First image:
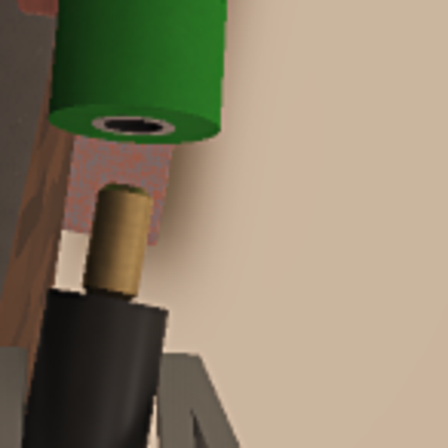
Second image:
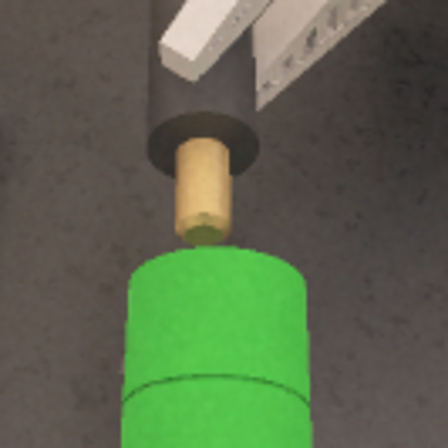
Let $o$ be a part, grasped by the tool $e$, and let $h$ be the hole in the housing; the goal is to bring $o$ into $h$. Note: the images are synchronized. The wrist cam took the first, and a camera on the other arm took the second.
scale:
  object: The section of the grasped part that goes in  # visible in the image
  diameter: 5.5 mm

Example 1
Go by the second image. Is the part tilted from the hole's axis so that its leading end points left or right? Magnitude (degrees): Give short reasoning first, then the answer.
Leading end at [203, 236]
20 mm back along its center line: [202, 84]
If it were straight, that would be at [205, 73]
The difference has a component of 3.8 px left
At about 9.25 px/mm, that's 3.8 / 9.25 = 0.4 mm
Its rear end leans asin(0.4 / 20) = 1° that way, so its leading end points right
Answer: 1 deg right
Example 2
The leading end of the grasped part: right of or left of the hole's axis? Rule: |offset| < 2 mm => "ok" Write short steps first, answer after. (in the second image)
Leading end at [203, 236], hole at [216, 289]
Gap along the axis ≈ 5.9 mm
Pushed straight in, it lands at [202, 290]
Its miss has a component of 14.1 px left
Scale that way ≈ 10.49 px/mm
Offset = 14.1 / 10.49 = 1.3 mm
Answer: ok
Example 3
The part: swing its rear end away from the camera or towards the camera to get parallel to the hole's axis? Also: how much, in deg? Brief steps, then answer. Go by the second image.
Leading end at [203, 236]
20 mm back along its center line: [202, 84]
If it were straight, that would be at [205, 73]
The difference has a component of 10.6 px away from the camera
At about 5.67 px/mm, that's 10.6 / 5.67 = 1.9 mm
Its rear end leans asin(1.9 / 20) = 5° that way, so its leading end points towards the camera
Answer: 5 deg towards
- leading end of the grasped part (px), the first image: [127, 187]
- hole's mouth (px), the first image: [133, 125]
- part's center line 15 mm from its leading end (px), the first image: [101, 341]
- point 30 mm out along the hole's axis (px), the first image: [110, 443]
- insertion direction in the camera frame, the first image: [0.09, -0.97, 0.20]
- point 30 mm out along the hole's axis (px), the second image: [218, 42]
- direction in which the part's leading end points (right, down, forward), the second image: [-0.02, 0.81, -0.58]
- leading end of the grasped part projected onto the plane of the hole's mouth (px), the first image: [131, 128]
